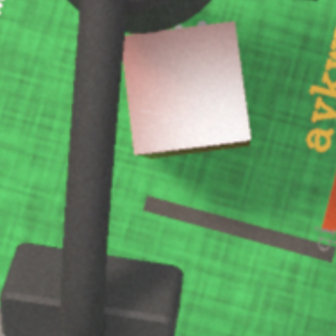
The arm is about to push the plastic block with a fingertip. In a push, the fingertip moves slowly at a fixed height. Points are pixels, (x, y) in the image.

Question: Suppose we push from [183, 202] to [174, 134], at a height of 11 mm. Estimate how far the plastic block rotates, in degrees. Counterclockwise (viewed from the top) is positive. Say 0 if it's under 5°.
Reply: -19
